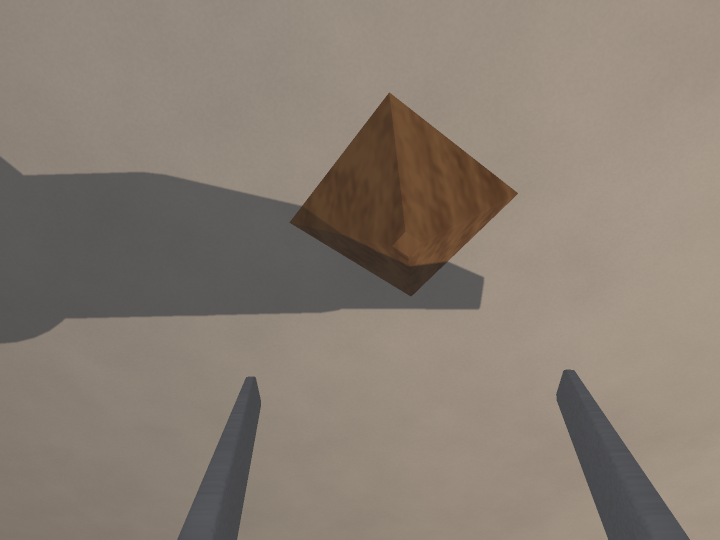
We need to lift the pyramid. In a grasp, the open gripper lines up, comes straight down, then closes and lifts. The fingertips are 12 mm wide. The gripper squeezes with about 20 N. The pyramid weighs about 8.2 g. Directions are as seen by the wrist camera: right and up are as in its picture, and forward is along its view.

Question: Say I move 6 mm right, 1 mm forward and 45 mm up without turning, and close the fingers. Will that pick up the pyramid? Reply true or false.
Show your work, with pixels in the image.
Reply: Open fingertips: (282, 219) and (581, 211)
Their height above the table: 6 mm
Way in: clear.
The fingers overlap it by 12 mm from their tips.
They meet a corner or a slope.
That's too steep for friction to hold.
Answer: false

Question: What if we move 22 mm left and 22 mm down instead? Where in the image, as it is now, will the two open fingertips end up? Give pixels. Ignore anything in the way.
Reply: (176, 473) and (476, 467)

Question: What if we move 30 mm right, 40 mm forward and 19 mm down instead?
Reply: (369, 416) and (600, 411)

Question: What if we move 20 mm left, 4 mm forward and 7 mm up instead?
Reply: (189, 358) and (480, 352)

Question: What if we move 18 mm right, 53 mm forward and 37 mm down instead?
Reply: (337, 453) and (551, 449)
